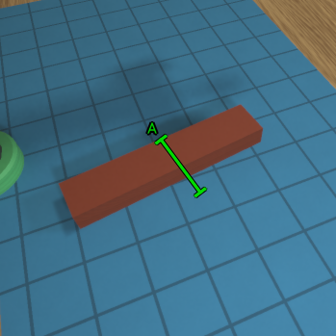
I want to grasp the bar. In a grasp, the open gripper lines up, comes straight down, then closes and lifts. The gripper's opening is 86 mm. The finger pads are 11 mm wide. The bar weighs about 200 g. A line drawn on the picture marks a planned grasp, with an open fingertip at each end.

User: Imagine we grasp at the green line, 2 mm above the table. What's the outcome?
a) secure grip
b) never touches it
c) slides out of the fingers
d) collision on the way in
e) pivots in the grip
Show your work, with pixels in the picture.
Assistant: Open fingertips: [161, 139] and [200, 192]
Way in: clear.
The fingers overlap it by 21 mm from their tips.
Width at the pads: 44 mm
Once gripped, the pads press on it head-on.
Weight: about 200 g
Center of mass: [167, 161], 11 mm horizontally from the middle of where it's gripped
The pads can hold that.
Answer: a
